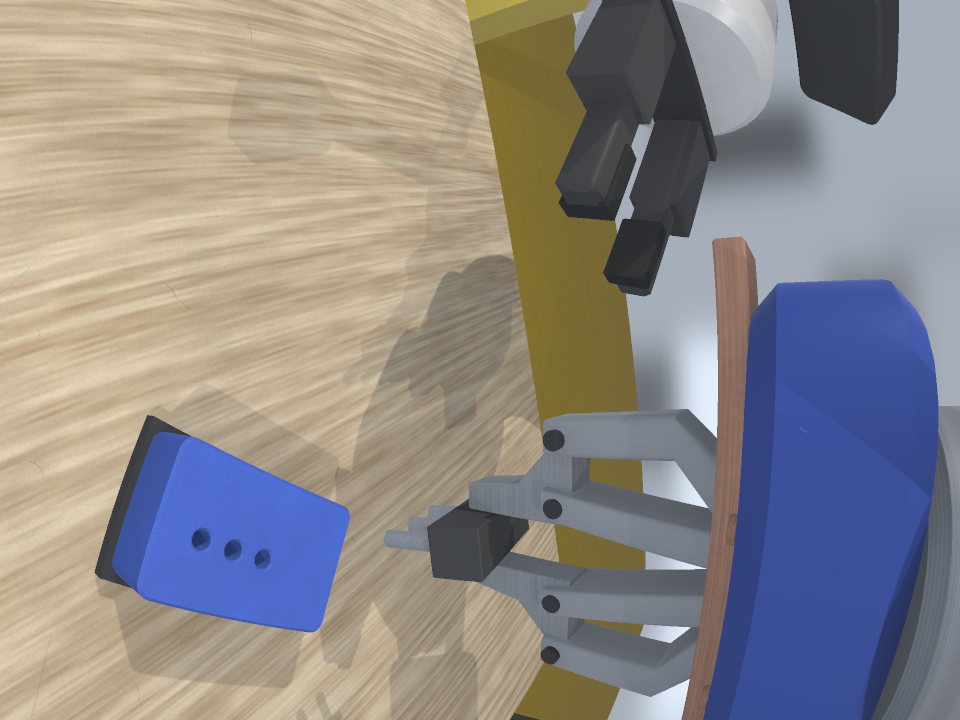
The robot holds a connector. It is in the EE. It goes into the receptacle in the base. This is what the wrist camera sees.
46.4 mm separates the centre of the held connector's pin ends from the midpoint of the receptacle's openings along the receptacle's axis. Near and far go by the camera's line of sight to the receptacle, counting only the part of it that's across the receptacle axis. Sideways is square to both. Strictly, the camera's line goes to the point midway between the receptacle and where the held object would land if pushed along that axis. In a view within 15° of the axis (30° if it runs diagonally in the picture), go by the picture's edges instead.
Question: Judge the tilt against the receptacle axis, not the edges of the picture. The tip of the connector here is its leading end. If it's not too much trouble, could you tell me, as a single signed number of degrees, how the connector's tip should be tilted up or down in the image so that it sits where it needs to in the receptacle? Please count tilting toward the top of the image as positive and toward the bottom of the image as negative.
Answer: +6.3°
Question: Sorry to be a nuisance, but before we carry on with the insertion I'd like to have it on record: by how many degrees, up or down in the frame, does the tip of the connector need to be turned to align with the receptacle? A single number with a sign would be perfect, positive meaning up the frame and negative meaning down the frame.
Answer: +6.3°
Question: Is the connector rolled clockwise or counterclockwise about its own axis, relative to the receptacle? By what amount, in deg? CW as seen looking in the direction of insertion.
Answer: counterclockwise, 30.5°
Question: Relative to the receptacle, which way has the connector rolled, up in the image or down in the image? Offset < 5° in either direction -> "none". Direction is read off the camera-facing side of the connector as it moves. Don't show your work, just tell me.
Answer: down
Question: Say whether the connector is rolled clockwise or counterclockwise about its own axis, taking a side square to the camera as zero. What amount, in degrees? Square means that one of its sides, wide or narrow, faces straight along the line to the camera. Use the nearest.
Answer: counterclockwise, 19.9°
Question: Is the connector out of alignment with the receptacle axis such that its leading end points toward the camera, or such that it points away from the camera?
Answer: toward
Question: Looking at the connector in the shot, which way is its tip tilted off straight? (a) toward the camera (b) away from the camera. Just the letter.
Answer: a
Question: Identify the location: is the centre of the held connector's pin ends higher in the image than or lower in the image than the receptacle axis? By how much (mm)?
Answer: higher, 22.4 mm
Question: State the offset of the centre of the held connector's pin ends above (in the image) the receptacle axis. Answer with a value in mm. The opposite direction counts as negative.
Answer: +22.4
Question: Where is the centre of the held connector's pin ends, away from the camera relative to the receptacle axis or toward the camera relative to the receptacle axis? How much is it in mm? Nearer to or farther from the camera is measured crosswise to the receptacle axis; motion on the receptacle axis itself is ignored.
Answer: away, 21.7 mm
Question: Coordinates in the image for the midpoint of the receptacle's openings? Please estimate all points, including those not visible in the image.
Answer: (234, 551)
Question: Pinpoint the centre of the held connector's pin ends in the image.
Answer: (411, 524)
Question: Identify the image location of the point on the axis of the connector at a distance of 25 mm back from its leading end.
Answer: (496, 529)
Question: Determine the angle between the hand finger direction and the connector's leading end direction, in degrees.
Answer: 15.3°
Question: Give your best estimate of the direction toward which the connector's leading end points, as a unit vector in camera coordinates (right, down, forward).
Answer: [-0.93, 0.09, 0.37]
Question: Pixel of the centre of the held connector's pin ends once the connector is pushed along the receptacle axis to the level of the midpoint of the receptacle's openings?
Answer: (303, 501)
